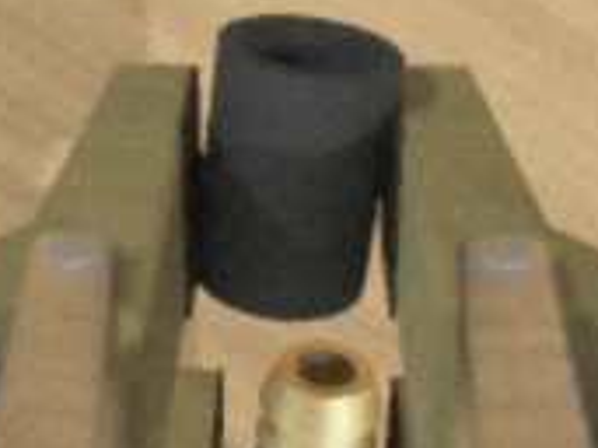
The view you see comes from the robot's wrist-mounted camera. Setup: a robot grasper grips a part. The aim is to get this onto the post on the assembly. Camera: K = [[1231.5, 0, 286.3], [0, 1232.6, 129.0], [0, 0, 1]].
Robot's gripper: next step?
Shift the part 6.7 mm to the right. Then guide it straight on.

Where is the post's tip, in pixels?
(325, 368)

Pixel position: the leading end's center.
(277, 275)

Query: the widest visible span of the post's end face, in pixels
99

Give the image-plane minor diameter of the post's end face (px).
57

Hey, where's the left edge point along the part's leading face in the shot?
(191, 262)

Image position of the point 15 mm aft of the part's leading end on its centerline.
(295, 156)

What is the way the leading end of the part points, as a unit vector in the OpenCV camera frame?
[-0.13, 0.91, 0.39]

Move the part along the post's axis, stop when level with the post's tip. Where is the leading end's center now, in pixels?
(268, 362)
